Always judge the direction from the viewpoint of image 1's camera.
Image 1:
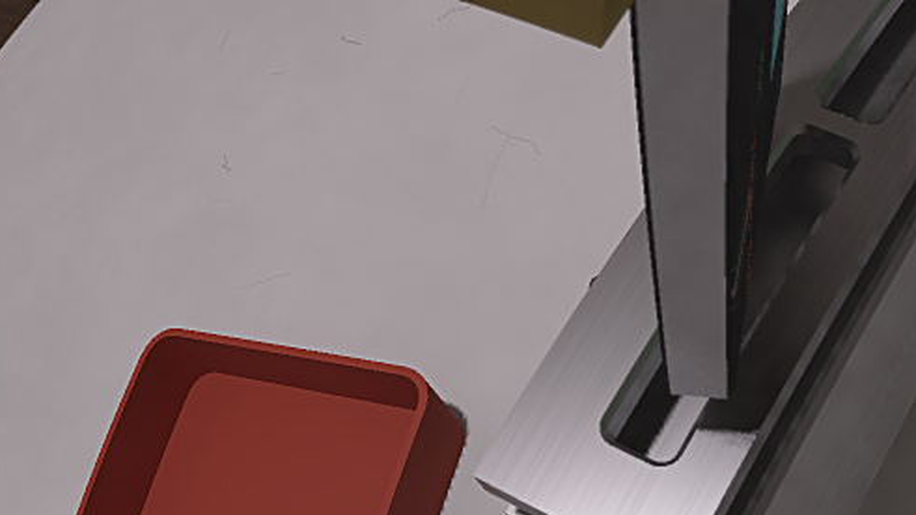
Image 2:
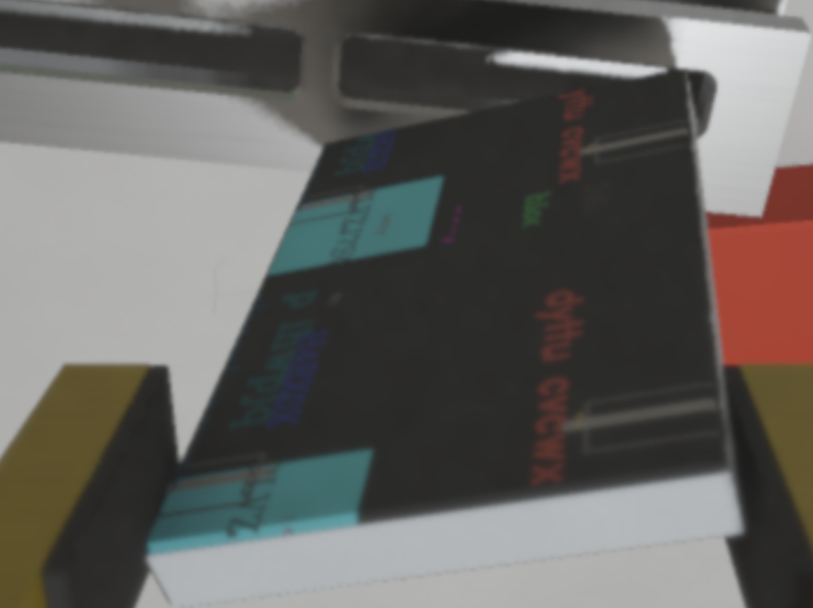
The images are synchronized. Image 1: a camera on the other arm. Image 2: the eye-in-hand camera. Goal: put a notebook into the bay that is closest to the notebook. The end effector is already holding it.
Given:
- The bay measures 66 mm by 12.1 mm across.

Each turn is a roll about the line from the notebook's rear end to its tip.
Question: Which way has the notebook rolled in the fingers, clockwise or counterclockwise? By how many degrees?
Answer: counterclockwise, 15°
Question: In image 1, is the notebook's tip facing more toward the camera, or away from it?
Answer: away
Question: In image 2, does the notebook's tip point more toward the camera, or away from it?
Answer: away
